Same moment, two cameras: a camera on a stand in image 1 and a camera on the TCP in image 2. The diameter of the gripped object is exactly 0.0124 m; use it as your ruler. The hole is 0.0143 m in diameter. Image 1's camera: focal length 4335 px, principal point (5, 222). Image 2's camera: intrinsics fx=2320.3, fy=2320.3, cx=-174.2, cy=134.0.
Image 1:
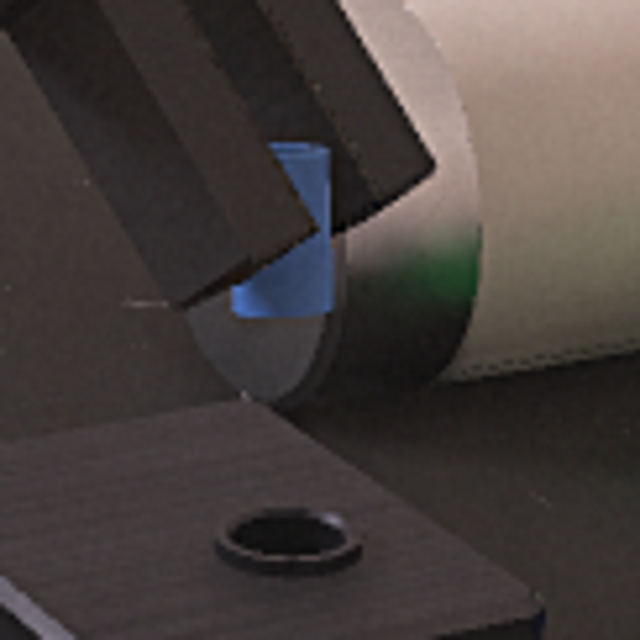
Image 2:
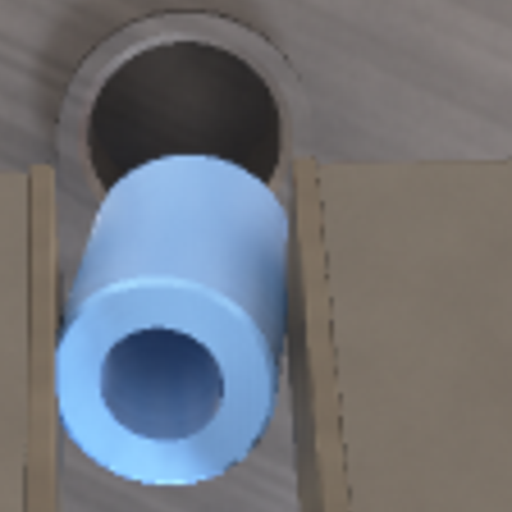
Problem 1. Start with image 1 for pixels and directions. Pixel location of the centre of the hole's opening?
(288, 531)
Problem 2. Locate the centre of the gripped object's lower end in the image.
(284, 309)
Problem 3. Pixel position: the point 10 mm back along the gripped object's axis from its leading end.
(280, 228)
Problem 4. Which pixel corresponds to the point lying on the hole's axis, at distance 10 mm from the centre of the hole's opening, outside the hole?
(289, 457)
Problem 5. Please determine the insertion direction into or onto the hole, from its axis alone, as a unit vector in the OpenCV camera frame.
[0.00, 0.95, 0.32]
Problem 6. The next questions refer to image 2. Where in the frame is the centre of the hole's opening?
(184, 138)
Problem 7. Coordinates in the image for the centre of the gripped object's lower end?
(191, 249)
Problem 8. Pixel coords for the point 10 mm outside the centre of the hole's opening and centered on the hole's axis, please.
(188, 165)
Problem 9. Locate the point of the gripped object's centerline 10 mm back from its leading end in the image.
(177, 313)
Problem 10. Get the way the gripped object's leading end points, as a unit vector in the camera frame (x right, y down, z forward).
[0.23, -0.33, 0.92]
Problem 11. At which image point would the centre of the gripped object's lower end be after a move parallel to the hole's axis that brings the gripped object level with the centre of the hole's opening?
(179, 158)
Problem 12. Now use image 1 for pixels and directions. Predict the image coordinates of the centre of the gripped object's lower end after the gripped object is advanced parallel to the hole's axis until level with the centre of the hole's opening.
(280, 527)
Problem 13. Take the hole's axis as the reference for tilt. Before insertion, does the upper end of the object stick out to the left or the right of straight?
left
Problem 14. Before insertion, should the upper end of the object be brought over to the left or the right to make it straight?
right
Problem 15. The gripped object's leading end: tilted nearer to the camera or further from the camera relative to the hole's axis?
nearer
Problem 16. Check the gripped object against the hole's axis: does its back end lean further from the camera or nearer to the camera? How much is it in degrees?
10 degrees further
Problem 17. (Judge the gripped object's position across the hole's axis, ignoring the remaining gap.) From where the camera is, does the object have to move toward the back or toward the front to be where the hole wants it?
front
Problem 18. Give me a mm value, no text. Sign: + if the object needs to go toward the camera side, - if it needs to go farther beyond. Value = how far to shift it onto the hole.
1.2
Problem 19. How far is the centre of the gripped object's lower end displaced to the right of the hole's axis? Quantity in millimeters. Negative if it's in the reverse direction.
-1.0
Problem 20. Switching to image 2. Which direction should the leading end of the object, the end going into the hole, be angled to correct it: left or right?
left
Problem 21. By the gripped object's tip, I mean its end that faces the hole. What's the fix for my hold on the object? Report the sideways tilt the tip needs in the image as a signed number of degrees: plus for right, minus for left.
-6°
